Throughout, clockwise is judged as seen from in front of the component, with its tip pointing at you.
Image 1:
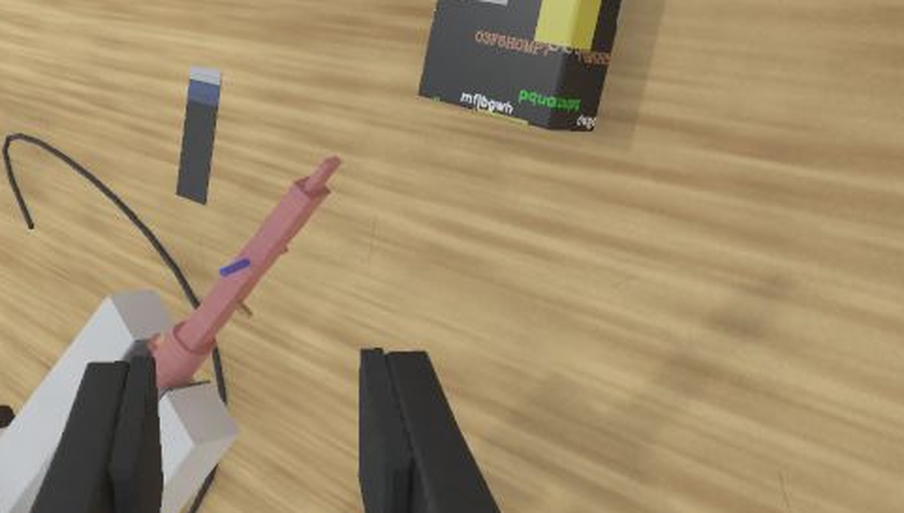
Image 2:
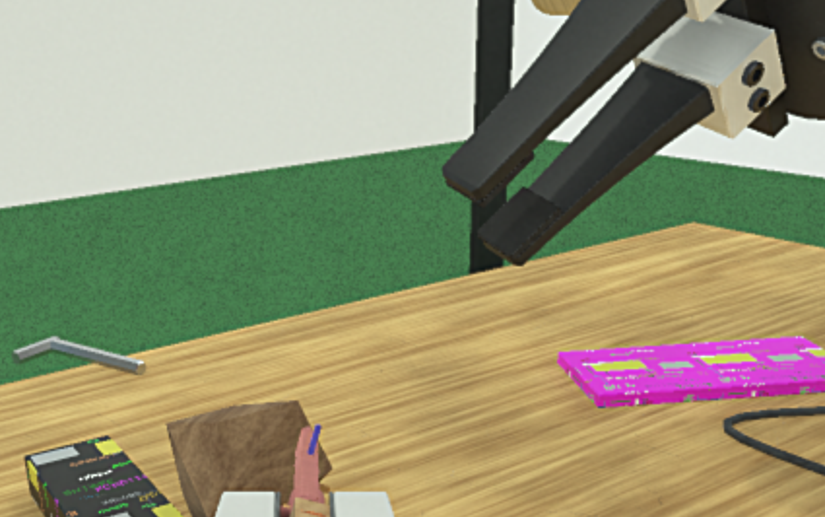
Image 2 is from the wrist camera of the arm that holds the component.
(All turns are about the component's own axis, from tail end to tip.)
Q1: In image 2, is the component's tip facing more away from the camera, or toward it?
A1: Away
